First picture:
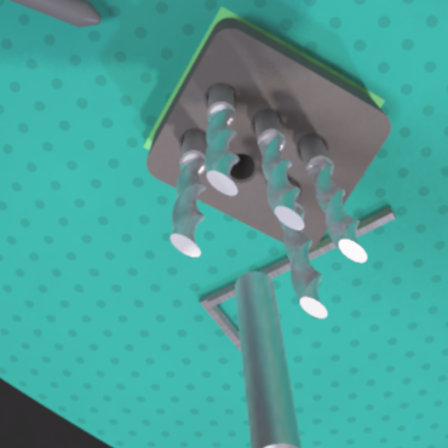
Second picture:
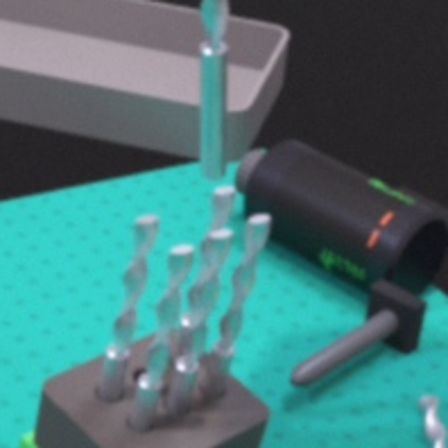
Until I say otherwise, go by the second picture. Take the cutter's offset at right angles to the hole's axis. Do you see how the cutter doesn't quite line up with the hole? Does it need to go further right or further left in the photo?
It needs to go further left.

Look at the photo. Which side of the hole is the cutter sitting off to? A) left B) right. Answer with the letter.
B

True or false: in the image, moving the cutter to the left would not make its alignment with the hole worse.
True

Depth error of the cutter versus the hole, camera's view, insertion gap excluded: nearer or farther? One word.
nearer

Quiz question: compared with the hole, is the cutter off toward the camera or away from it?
Toward it

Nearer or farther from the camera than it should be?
nearer

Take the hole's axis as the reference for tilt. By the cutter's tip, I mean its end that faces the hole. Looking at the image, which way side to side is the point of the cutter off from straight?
Right

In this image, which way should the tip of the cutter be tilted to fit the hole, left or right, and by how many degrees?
Left, 11 degrees

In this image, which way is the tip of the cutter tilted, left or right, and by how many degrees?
Right, 11 degrees
